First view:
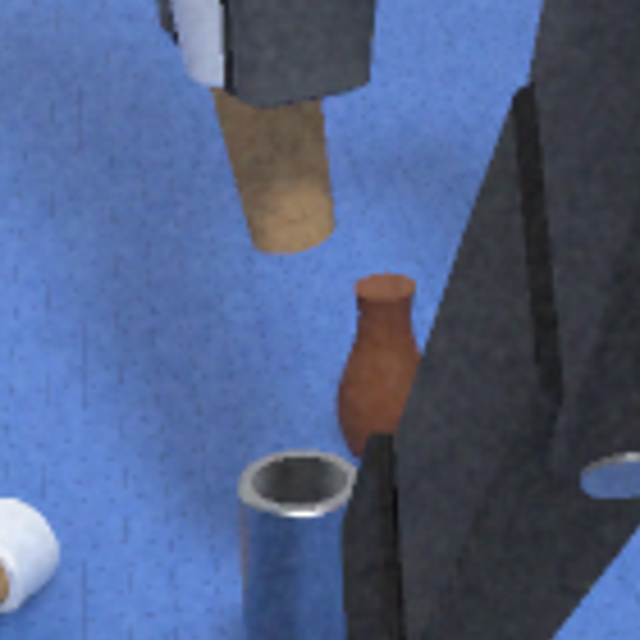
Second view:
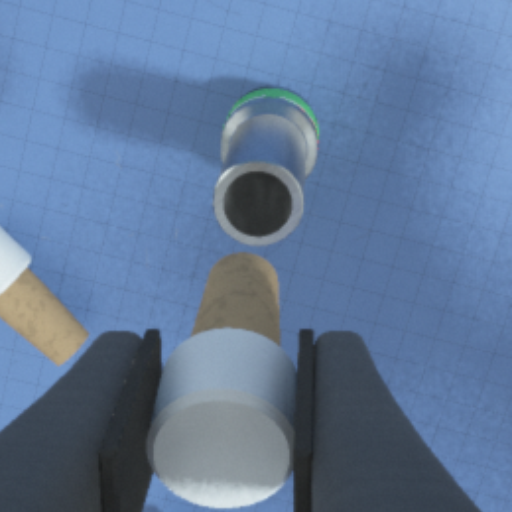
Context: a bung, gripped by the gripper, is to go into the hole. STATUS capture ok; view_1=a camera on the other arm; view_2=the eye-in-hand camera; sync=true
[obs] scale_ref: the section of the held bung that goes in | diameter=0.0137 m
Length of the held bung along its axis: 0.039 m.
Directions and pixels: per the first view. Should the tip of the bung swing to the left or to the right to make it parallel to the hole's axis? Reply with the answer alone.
left
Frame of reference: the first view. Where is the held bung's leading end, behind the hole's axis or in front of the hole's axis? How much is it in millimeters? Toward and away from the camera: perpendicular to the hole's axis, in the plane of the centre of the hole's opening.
in front, 0.1 mm
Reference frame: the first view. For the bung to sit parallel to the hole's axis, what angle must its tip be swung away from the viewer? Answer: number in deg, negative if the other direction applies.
-4
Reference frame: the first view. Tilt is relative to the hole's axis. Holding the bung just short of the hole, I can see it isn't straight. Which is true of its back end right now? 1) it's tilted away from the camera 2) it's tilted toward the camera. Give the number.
2
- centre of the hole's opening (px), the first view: (299, 480)
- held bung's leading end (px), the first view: (293, 233)
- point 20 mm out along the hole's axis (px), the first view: (296, 359)
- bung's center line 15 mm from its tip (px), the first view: (273, 130)
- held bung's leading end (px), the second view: (243, 282)
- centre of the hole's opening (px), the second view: (257, 204)
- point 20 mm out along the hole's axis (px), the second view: (250, 239)
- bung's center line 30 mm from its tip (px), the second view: (227, 405)
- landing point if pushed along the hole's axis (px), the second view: (258, 204)
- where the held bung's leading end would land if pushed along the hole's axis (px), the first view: (299, 481)
